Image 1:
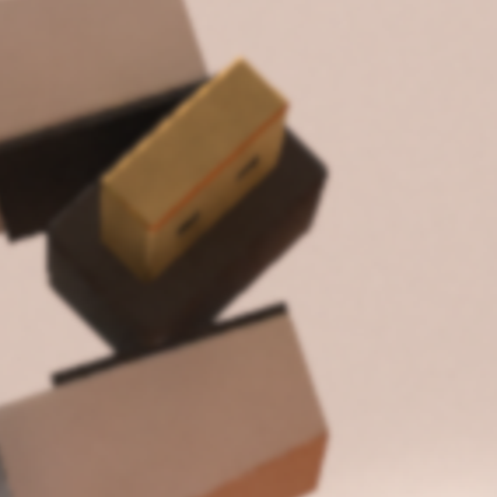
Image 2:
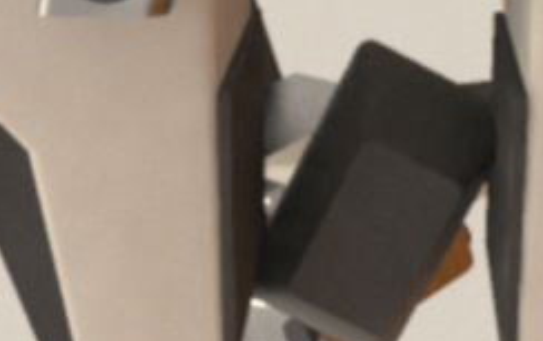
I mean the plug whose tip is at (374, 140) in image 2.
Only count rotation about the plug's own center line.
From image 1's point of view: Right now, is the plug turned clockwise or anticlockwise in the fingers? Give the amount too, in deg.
27° anticlockwise
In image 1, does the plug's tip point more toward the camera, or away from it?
toward
